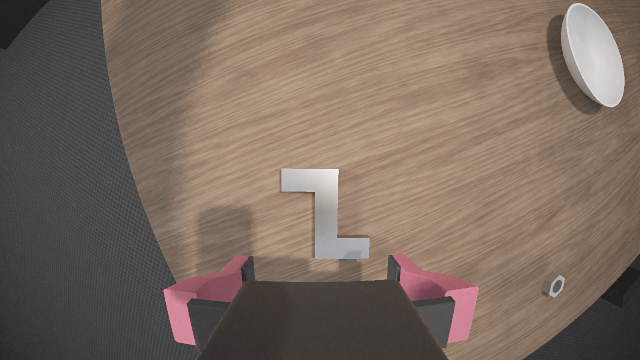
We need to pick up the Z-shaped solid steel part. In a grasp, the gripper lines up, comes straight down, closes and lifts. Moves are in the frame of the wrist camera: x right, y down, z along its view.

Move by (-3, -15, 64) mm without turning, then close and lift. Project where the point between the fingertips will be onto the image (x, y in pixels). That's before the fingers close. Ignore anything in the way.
(317, 228)

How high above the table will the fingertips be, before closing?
15 mm

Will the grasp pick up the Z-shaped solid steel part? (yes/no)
no

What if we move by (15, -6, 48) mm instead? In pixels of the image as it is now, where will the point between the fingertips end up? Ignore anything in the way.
(341, 245)

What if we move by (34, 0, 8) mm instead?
(377, 267)

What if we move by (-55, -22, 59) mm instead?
(250, 220)

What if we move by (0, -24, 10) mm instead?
(320, 229)

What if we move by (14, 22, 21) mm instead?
(342, 293)

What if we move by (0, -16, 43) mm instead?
(320, 232)

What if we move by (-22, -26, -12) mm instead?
(278, 233)
